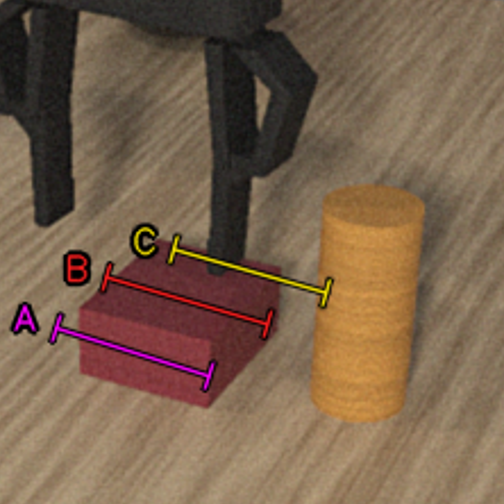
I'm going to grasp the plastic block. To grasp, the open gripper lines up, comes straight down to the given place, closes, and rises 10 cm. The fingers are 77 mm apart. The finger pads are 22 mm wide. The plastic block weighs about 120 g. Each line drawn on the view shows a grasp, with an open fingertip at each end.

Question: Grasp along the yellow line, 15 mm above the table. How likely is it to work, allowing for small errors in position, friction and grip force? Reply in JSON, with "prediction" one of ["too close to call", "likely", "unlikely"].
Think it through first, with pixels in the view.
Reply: Open fingertips: (173, 249) and (326, 292)
Way in: clear.
Between the pads: nothing. They close 7 mm to the side of it.
Answer: {"prediction": "unlikely"}
